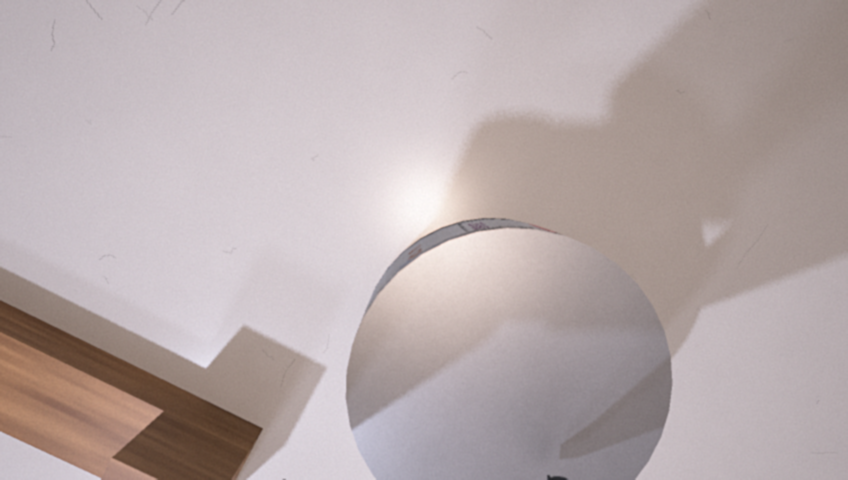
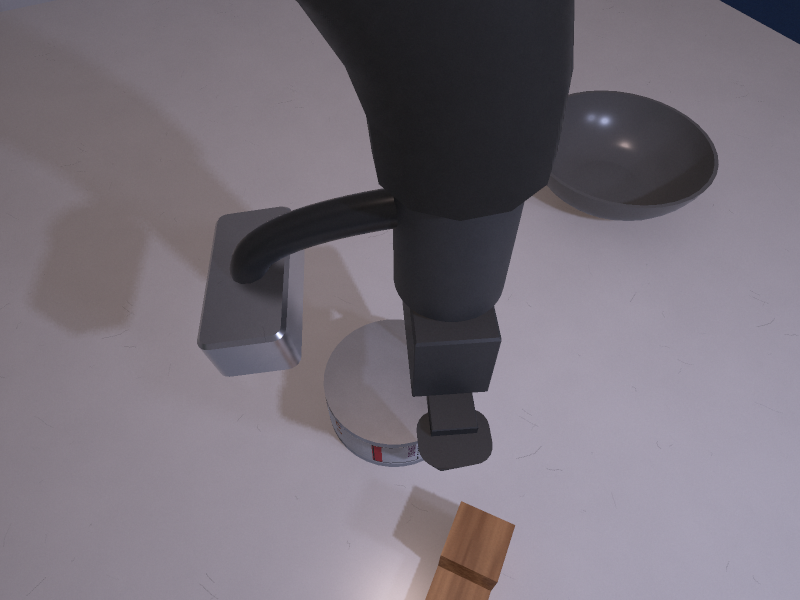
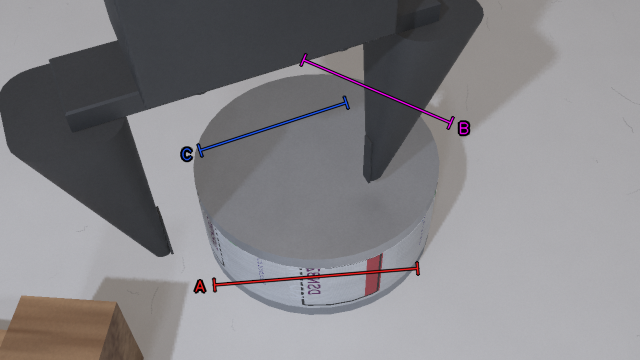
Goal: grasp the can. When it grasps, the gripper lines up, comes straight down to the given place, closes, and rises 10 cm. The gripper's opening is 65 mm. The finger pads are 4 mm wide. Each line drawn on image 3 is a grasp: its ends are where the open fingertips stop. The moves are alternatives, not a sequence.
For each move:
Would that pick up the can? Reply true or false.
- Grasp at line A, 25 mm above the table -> false
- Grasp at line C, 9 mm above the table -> false
